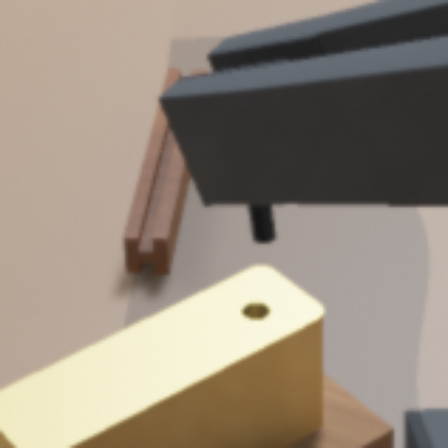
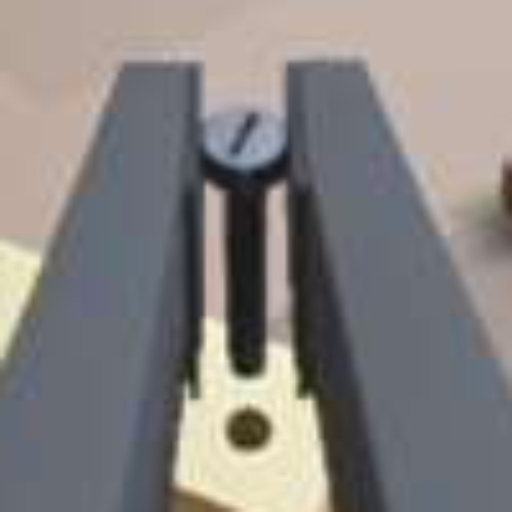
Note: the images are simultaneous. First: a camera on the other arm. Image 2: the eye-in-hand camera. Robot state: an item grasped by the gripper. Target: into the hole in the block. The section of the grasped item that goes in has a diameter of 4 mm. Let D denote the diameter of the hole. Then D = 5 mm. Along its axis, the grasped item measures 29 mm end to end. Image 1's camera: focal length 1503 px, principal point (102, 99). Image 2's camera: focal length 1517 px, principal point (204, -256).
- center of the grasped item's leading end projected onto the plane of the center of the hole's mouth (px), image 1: (267, 314)
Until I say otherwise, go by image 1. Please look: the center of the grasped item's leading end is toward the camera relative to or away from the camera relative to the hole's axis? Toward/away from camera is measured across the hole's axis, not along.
toward
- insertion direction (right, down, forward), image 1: [0.08, 0.86, 0.50]
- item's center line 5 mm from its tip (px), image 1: (260, 211)
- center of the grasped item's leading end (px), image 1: (264, 238)
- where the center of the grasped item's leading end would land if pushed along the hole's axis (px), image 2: (249, 448)
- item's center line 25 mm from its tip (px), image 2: (244, 169)
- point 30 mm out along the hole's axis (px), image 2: (245, 251)
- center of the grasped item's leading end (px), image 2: (247, 363)
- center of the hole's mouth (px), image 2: (248, 429)
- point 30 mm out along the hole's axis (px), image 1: (250, 158)
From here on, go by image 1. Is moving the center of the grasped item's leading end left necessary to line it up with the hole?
yes
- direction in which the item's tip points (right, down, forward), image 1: [0.18, 0.88, 0.44]
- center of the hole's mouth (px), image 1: (256, 311)
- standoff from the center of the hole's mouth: 15.4 mm
